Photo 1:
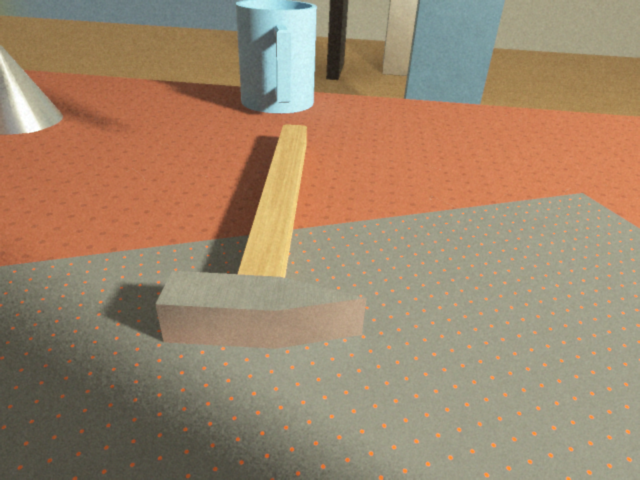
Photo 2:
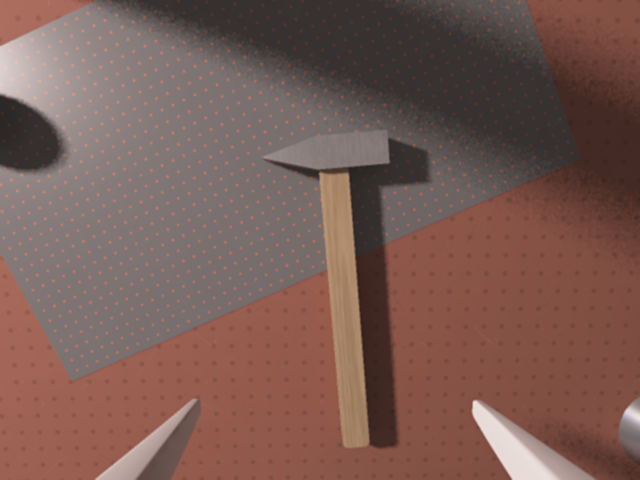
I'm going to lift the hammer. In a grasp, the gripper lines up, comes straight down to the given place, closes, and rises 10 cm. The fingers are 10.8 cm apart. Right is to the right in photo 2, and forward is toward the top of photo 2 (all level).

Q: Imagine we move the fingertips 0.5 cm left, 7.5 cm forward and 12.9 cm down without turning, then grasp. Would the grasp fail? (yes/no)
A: no
